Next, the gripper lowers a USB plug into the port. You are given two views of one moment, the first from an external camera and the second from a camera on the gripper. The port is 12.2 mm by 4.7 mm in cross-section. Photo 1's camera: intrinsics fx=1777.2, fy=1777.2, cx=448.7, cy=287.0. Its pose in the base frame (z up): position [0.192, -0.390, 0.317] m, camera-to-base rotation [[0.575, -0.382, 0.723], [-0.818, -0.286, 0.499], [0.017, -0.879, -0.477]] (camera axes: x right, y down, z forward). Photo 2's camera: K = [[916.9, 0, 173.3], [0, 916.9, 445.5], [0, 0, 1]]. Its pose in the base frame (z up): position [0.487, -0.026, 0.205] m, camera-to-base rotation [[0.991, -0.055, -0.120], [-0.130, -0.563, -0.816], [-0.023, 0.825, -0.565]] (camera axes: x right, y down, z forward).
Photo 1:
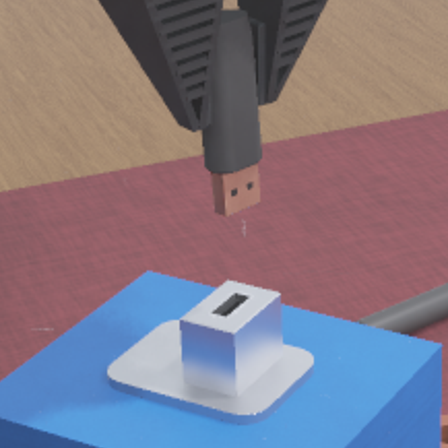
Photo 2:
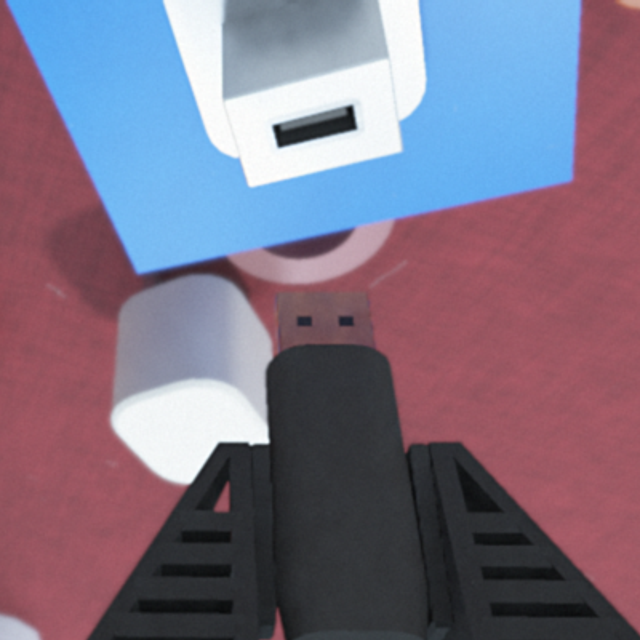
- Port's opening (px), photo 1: (230, 304)
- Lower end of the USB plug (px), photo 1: (237, 207)
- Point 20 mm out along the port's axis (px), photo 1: (227, 236)
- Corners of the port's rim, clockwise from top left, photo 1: (210, 313), (235, 293), (250, 296), (226, 317)
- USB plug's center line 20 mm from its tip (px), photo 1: (231, 133)
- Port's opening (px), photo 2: (314, 127)
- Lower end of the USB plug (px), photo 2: (320, 303)
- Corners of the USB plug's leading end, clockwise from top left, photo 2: (275, 290), (368, 290), (363, 315), (273, 315)
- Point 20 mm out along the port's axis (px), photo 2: (323, 220)
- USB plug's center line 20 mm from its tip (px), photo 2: (332, 419)
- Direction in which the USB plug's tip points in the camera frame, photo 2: [0.03, -0.79, 0.61]
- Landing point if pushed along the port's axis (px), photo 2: (306, 156)
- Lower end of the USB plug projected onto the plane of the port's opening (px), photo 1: (242, 312)
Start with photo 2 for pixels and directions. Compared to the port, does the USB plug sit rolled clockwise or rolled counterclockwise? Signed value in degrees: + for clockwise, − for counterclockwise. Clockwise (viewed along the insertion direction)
16
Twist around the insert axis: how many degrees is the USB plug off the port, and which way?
16°, clockwise
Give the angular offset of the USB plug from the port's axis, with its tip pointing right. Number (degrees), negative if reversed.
-1
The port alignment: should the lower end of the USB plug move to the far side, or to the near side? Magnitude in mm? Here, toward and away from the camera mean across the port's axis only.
5.0 mm to the near side
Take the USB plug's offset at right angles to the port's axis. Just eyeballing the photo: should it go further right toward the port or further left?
It should go further right.
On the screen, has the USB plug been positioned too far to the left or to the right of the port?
It has been positioned too far to the left.
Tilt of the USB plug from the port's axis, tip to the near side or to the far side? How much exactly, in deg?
3° to the far side
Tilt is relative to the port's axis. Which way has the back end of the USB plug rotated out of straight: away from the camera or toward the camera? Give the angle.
Toward the camera, 3°
